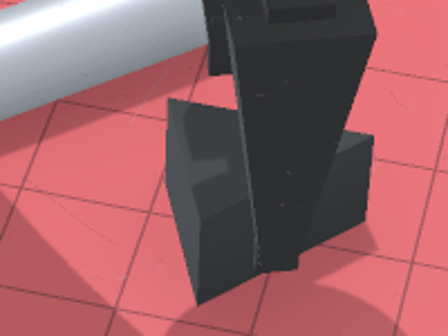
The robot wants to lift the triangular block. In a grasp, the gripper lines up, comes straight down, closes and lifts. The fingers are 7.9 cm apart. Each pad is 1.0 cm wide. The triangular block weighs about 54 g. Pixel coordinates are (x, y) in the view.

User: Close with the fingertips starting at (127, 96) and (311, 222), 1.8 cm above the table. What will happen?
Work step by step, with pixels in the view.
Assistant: Way in: clear.
The fingers overlap it by 2.0 cm from their tips.
Width at the pads: 3.8 cm
Once gripped, the pads press on it about 25° from head-on.
Weight: about 54 g
Center of mass: (245, 193), 0.9 cm horizontally from the middle of where it's gripped
The pads can hold that.
Answer: It's held firmly, and lifts cleanly.
